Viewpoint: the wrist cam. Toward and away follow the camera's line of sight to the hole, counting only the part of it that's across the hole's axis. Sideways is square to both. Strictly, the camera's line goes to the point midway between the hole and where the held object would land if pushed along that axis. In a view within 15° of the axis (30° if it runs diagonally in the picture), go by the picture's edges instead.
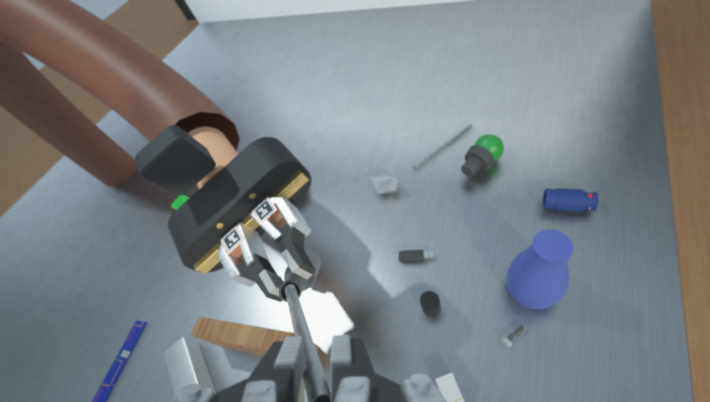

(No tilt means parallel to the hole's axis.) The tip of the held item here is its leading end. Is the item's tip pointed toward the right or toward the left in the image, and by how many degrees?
Toward the left, 12°
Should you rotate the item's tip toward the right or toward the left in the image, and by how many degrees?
Toward the right, 12°
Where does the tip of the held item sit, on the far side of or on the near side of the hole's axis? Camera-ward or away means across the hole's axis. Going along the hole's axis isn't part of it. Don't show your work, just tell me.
Near side
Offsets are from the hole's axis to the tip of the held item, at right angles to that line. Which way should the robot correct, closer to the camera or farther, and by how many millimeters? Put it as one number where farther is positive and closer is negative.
+4.7 mm
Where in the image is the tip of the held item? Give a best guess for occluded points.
(290, 289)
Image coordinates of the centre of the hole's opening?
(290, 291)
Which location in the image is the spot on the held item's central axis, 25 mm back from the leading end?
(293, 301)
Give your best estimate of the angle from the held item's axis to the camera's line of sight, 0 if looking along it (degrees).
16
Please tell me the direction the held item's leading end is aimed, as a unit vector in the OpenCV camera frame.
[-0.26, 0.00, 0.96]
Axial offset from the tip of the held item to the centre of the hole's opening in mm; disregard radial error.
11.7 mm
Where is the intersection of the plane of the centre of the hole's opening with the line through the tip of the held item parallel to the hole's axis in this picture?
(293, 284)
